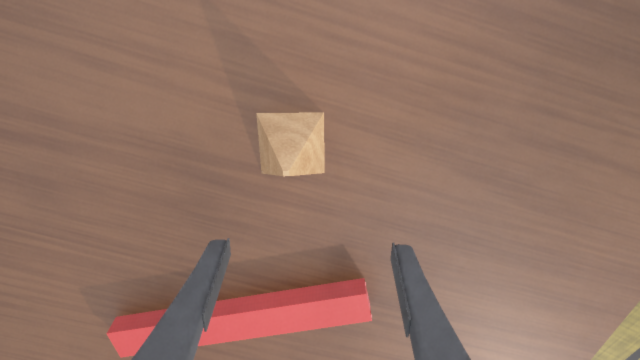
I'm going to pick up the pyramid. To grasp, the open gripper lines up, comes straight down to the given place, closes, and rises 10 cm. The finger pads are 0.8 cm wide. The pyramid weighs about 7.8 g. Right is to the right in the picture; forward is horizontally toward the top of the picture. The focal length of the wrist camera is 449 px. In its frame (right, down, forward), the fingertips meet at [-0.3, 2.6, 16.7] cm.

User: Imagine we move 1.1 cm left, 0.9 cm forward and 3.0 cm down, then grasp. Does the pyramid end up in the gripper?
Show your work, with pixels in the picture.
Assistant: Open fingertips: [215, 186] and [357, 190]
Their height above the table: 4.2 cm
Way in: clear.
Between the pads: nothing. They close 0.9 cm short of it.
Answer: No

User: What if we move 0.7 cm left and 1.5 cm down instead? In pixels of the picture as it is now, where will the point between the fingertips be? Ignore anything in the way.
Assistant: [294, 225]

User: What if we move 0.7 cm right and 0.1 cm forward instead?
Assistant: [328, 245]

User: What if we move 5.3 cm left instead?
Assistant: [169, 247]

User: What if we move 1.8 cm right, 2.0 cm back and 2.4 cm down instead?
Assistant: [353, 254]

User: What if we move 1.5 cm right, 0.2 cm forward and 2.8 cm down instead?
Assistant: [348, 206]

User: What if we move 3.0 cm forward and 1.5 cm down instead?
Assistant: [311, 158]
